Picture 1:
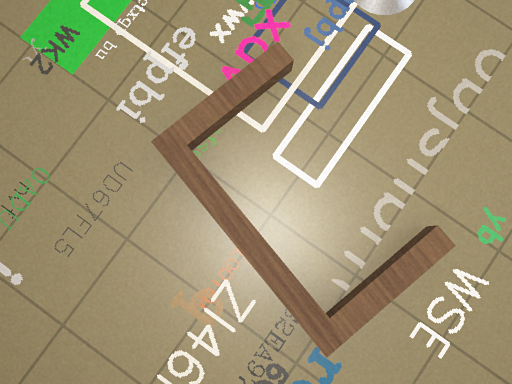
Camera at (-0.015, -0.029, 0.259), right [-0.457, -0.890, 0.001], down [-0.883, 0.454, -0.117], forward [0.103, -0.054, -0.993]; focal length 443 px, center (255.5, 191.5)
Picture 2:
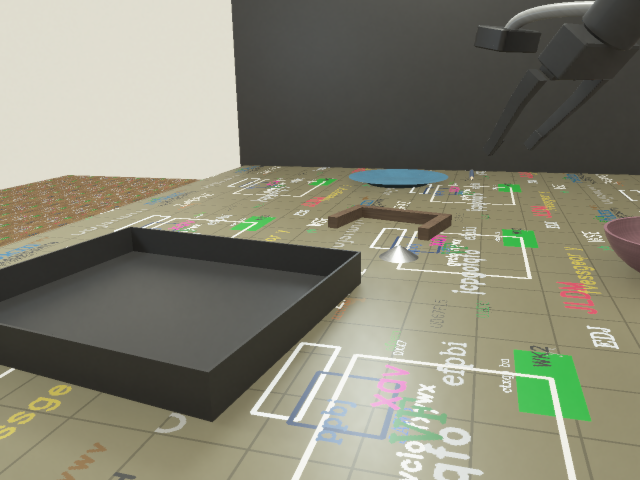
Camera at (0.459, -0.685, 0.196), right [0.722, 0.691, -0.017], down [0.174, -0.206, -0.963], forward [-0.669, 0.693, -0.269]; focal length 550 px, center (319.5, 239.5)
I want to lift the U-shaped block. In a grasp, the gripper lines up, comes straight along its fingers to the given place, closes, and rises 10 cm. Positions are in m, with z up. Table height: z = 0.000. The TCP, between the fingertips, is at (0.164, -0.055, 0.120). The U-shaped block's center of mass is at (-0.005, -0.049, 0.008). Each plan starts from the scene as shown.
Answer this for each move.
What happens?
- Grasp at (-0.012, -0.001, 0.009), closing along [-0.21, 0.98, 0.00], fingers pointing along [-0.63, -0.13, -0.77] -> It's held firmly, and lifts cleanly.
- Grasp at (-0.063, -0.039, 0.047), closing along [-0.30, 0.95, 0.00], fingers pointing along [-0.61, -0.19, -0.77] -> The fingers miss it, and close on air.
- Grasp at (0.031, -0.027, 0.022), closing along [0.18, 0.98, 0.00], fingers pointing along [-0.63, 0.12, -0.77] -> The fingers miss it, and close on air.
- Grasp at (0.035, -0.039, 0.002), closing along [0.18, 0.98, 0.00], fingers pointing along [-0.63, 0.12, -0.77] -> A finger hits the U-shaped block on the way in.
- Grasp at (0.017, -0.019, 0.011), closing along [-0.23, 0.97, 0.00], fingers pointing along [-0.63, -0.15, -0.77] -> It's held firmly, and lifts cleanly.
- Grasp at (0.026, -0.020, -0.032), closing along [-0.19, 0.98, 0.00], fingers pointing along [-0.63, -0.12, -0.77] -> A finger hits the U-shaped block on the way in.
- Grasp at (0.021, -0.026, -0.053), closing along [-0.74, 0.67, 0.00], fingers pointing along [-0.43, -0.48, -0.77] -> A finger hits the table on the way in.
